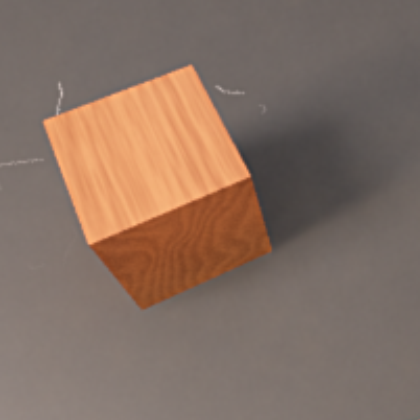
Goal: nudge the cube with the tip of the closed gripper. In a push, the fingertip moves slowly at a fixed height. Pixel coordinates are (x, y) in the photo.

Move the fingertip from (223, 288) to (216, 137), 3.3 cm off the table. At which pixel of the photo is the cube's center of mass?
(166, 191)

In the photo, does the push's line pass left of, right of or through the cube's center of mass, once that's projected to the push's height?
Right of it

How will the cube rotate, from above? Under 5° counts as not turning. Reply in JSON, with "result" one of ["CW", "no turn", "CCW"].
{"result": "CCW"}
